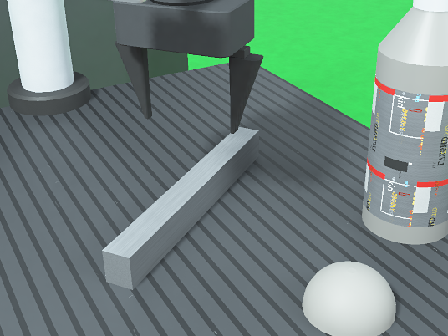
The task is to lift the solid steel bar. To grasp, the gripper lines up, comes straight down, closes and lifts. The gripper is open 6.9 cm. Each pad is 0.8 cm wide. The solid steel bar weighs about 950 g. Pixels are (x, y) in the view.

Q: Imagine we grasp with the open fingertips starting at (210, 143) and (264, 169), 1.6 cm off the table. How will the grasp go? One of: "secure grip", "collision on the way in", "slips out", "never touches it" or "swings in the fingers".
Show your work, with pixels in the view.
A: Way in: clear.
The fingers overlap it by 1.1 cm from their tips.
Width at the pads: 2.5 cm
Once gripped, the pads press on it about 20° from head-on.
Weight: about 950 g
Center of mass: (193, 195), 7.4 cm horizontally from the middle of where it's gripped
That's more twist than the pads can resist.
Answer: swings in the fingers
